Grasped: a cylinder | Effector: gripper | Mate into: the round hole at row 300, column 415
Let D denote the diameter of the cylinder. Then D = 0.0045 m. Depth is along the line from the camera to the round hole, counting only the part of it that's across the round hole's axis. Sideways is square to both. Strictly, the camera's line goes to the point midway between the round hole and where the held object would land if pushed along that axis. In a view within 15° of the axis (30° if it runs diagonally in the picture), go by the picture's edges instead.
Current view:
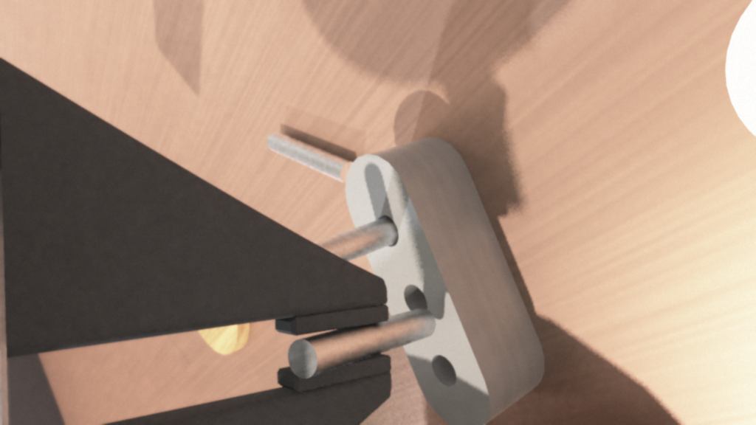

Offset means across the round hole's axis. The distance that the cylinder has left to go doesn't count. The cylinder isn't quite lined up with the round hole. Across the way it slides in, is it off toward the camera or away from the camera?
toward
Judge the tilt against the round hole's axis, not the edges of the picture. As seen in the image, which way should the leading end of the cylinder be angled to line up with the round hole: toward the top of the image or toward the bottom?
top
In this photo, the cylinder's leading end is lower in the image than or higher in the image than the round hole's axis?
lower
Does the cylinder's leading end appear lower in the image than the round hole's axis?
yes
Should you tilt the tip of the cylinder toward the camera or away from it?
toward
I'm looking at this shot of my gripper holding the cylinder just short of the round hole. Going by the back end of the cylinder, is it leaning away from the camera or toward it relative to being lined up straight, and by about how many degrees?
Toward the camera, 22.0°
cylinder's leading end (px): (422, 322)
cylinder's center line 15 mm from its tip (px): (364, 340)
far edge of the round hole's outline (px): (406, 305)
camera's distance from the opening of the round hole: 9.6 cm
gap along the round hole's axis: 2.7 mm
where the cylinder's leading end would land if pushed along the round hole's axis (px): (435, 316)
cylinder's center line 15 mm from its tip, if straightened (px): (344, 364)
